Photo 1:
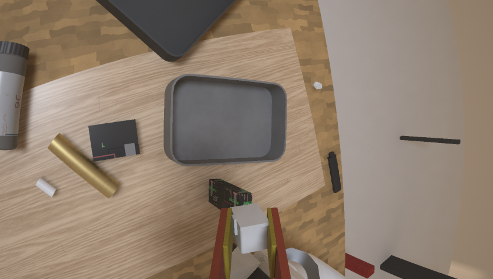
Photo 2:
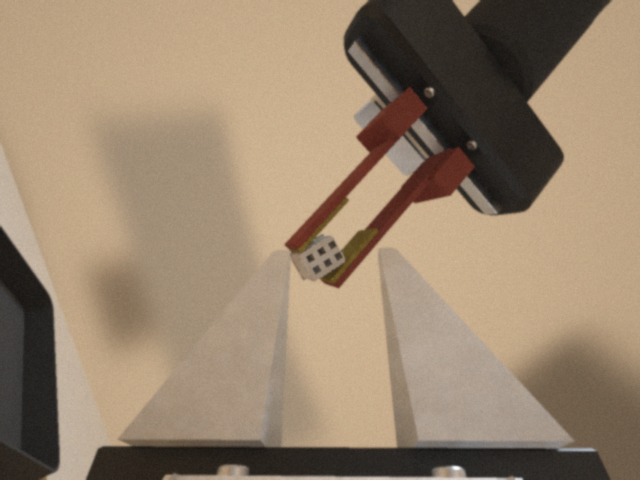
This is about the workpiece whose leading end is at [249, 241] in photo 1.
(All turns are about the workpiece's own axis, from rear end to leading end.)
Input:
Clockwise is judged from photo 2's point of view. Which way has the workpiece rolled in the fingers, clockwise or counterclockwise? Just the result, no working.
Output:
Clockwise
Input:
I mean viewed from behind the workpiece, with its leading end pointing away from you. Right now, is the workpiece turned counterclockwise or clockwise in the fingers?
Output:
Counterclockwise
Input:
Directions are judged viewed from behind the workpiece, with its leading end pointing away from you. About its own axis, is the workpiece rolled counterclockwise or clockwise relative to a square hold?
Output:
Counterclockwise
